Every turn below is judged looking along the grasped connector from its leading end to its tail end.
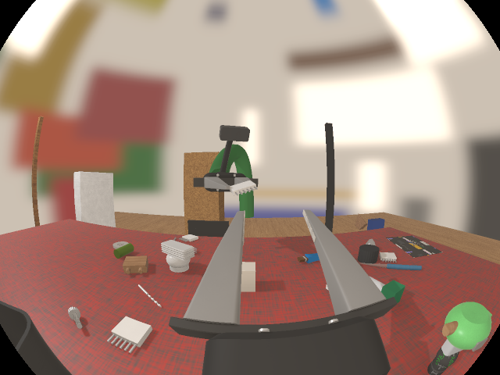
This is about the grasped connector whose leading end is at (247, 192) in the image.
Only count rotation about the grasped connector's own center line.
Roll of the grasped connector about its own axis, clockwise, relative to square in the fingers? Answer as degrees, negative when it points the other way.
-17
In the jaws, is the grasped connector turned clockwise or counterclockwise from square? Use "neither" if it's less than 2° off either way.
counterclockwise
